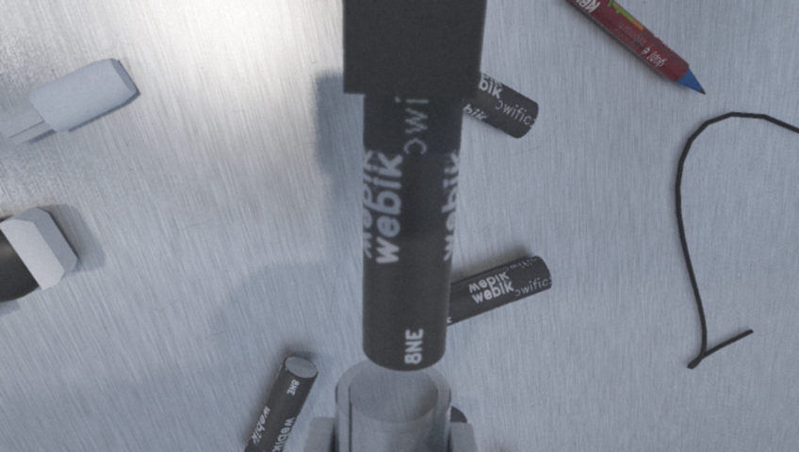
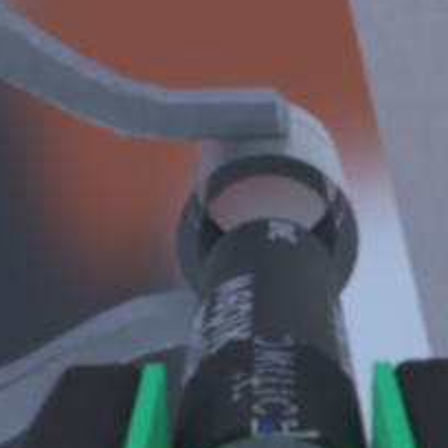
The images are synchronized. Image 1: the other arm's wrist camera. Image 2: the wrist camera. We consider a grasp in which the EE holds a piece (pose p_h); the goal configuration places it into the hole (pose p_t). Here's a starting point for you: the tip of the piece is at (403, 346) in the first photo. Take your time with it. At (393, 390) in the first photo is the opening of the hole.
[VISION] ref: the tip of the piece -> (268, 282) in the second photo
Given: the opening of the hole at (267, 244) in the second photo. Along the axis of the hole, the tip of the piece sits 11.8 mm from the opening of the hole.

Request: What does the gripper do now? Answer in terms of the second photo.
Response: Move the piece 2 mm to the near side. Then guide it straight in.
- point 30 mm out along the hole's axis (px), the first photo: (398, 271)
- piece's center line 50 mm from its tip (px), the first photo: (412, 115)
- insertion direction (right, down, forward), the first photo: [-0.04, 0.94, 0.34]
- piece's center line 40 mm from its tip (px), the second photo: (269, 402)
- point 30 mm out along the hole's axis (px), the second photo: (269, 315)
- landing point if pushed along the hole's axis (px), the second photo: (268, 256)
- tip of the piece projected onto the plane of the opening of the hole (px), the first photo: (401, 390)

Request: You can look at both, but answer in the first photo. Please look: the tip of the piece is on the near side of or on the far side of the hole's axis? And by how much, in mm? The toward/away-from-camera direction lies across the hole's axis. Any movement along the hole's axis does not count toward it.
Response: 0 mm
